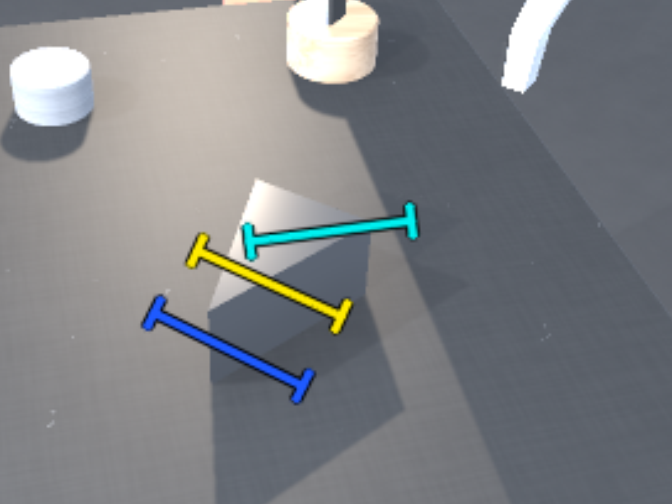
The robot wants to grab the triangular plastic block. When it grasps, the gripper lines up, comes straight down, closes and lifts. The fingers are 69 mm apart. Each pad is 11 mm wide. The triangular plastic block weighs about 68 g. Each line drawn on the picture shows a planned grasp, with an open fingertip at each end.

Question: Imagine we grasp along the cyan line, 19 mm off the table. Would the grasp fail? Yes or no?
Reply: Yes
